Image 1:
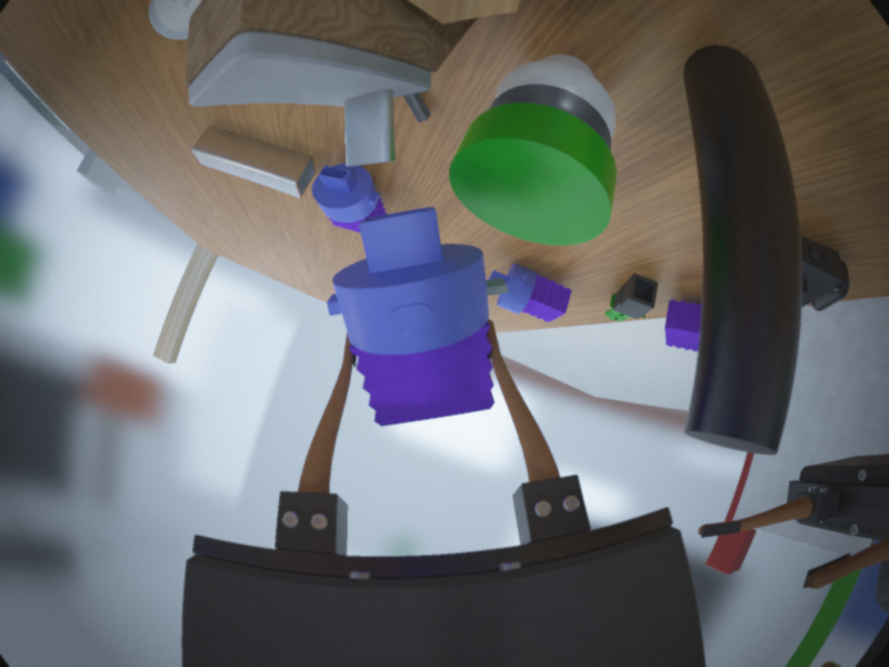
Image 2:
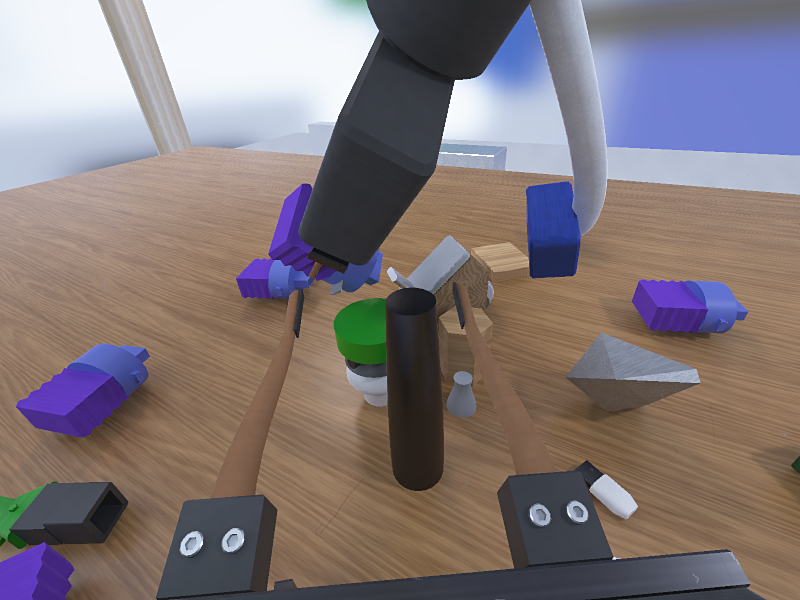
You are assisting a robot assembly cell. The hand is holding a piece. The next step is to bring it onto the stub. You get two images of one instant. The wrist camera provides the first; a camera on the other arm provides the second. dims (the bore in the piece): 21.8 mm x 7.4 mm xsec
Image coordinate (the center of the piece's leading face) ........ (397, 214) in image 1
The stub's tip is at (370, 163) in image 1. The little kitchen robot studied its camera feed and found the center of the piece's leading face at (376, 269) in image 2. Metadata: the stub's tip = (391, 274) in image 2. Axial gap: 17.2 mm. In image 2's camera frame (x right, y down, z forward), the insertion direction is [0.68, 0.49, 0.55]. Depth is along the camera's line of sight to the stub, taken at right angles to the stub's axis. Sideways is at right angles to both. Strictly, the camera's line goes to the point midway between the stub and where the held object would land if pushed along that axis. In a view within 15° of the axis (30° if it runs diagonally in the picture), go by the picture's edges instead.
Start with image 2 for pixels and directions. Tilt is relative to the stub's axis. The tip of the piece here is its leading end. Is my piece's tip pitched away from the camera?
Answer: Yes.
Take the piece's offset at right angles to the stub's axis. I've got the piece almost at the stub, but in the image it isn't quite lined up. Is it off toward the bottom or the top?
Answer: bottom
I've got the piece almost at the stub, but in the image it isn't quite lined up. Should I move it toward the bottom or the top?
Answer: top
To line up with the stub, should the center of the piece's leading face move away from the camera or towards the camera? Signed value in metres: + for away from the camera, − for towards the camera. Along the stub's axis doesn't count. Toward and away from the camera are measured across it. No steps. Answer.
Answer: 0.0079
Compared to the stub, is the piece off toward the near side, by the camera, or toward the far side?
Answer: Toward the near side, 7.9 mm.
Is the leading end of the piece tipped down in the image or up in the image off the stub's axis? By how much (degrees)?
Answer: up, 6°
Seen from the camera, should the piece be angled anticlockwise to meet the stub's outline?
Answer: Yes
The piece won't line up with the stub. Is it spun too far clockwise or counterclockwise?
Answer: It's spun 38° too far clockwise.
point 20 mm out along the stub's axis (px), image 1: (373, 222)
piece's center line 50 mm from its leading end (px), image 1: (423, 347)
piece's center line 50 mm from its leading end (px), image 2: (320, 238)
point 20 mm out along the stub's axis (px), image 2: (373, 260)
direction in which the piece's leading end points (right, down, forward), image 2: [0.71, 0.37, 0.60]
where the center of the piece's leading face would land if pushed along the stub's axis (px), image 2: (392, 281)
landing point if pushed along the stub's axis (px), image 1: (395, 161)
